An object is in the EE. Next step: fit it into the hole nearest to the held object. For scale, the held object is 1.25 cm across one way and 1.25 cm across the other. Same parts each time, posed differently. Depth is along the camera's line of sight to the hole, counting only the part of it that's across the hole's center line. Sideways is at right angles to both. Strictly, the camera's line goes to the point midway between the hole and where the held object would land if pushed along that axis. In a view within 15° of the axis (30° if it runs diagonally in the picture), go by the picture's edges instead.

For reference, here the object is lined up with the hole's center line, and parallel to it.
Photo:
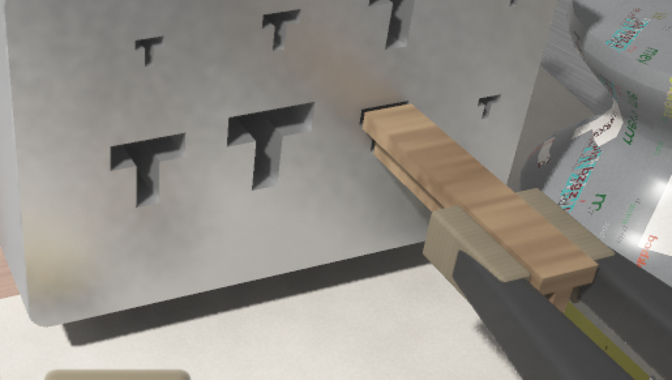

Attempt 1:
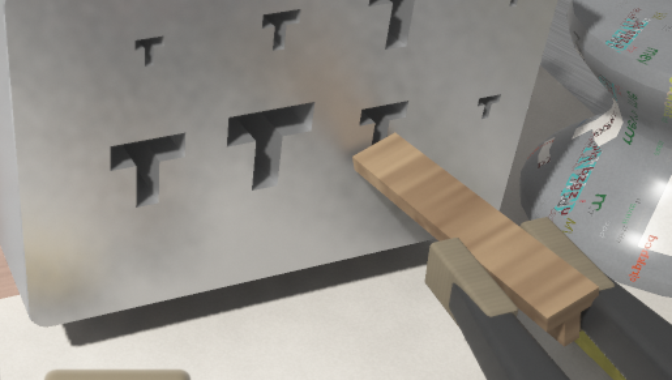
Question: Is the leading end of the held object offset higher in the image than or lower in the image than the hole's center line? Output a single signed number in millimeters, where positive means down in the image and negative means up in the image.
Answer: 6.8
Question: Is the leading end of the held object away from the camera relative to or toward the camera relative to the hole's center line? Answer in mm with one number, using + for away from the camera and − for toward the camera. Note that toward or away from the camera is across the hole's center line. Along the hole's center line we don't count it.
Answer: 7.0
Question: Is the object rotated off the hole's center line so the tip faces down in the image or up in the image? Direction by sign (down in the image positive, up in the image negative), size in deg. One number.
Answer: 4
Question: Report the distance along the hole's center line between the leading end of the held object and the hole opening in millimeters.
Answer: 0.7 mm
